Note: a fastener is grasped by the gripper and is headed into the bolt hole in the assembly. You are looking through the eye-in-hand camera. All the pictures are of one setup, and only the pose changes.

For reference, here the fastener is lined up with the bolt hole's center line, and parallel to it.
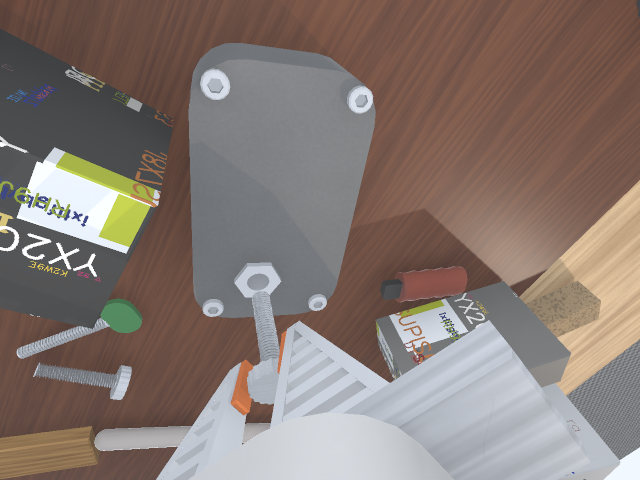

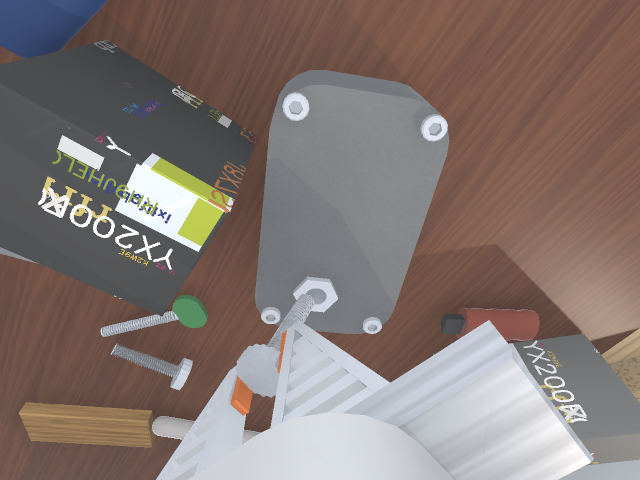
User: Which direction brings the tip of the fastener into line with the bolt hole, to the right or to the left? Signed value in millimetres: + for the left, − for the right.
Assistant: -2.7

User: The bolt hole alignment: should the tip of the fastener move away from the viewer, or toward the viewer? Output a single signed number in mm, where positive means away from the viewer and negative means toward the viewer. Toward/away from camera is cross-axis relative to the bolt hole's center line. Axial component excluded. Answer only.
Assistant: 3.9
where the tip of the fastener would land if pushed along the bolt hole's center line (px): [306, 286]
